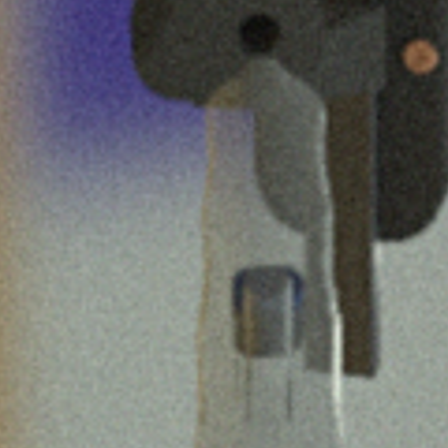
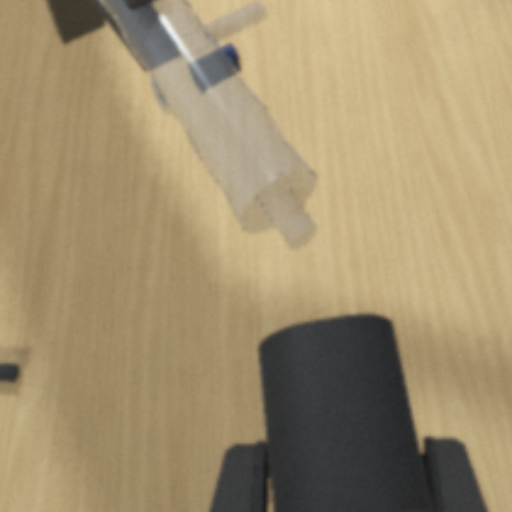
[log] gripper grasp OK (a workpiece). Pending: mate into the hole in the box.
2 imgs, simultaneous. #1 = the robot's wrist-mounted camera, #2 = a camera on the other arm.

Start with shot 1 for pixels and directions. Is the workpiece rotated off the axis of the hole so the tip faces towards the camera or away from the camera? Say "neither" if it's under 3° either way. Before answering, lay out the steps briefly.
If it were straight, the workpiece would be seen about 19° from end-on
It's seen about 44° from end-on
Its rear end leans 44 - 19 = 25° away from the camera, so its tip points towards the camera
=> Towards
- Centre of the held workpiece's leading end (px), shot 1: (264, 73)
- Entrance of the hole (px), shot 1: (258, 34)
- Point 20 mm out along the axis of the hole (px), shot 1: (269, 106)
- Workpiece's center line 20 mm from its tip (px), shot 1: (267, 258)
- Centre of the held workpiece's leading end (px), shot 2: (304, 238)
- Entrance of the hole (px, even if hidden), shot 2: (322, 341)
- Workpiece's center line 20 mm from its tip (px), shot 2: (220, 113)
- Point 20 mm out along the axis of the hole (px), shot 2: (295, 165)
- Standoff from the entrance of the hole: 11.0 mm
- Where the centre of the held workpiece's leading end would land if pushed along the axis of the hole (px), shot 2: (319, 341)
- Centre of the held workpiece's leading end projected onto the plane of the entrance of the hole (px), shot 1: (259, 36)

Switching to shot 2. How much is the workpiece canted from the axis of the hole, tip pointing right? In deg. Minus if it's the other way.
+25
